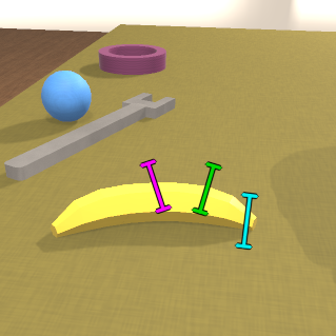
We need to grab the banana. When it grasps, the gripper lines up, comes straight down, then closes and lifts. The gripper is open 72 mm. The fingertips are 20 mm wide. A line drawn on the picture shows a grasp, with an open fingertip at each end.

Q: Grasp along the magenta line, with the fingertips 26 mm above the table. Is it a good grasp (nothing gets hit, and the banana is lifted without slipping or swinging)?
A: No.
